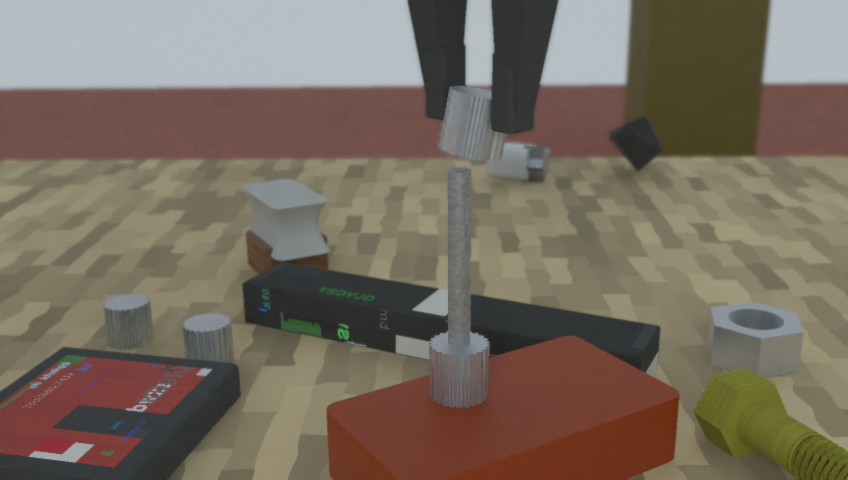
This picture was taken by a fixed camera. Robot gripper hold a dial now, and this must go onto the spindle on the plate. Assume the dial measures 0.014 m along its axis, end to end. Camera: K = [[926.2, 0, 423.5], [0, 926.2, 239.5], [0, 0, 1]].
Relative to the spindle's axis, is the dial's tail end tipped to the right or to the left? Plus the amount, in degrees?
10 degrees right
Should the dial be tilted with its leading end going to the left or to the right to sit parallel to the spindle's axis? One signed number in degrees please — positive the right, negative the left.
10
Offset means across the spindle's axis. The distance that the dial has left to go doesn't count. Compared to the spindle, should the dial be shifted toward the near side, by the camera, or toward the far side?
Toward the near side, 1.7 mm.
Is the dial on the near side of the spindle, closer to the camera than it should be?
No
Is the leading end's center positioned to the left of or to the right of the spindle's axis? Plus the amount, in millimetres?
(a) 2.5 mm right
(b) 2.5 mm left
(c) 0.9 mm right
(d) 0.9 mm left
a
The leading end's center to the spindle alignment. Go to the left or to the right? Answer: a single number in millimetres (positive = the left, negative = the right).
2.5
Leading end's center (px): (470, 152)
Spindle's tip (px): (459, 170)
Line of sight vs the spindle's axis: 76 degrees
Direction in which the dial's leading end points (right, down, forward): [-0.17, 0.94, 0.30]
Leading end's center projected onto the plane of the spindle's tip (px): (470, 168)
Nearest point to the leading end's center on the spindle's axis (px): (459, 154)
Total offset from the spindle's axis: 3.0 mm
